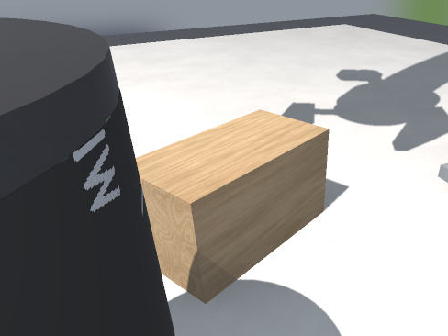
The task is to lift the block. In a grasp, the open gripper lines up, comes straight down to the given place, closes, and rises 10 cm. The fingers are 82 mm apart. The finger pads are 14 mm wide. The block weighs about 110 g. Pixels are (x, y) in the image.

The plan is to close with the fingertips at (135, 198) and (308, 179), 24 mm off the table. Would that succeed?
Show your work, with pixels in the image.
Way in: a finger hits the block at (317, 130).
Answer: No.
